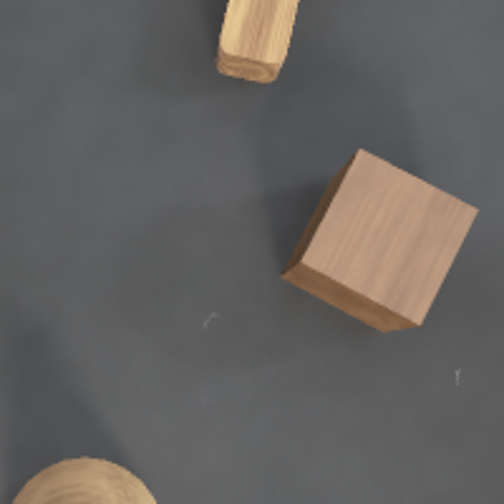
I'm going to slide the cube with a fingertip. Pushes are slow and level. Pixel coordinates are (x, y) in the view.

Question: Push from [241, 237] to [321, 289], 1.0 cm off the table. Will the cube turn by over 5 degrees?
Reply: Yes

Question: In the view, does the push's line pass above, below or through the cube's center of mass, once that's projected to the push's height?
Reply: Below it

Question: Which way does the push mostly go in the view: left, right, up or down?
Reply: right
